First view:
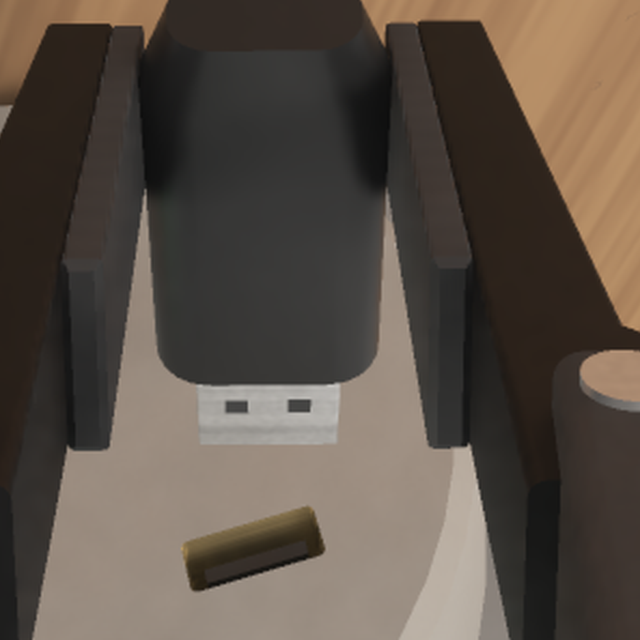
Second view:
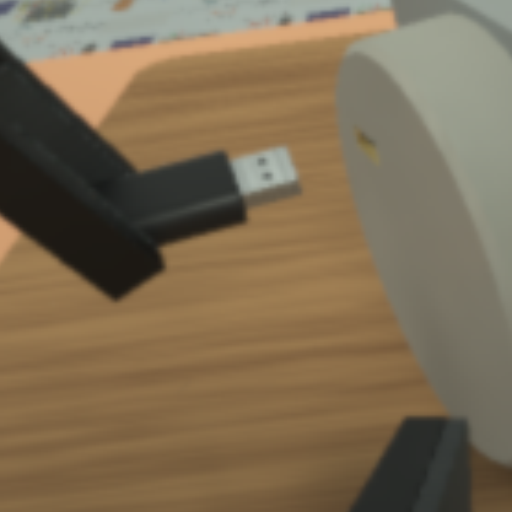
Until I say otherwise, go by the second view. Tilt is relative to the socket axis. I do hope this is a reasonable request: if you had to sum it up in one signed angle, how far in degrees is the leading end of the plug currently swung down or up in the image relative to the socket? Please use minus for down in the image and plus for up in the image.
-3°

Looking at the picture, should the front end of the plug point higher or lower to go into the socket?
higher

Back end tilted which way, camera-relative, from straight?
Away from the camera.

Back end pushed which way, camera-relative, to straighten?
Toward the camera.

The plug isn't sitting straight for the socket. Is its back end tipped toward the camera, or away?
Away

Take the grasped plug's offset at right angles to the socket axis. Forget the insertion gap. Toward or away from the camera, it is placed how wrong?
Too far away from the camera

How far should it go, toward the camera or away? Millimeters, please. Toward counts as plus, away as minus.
+4 mm
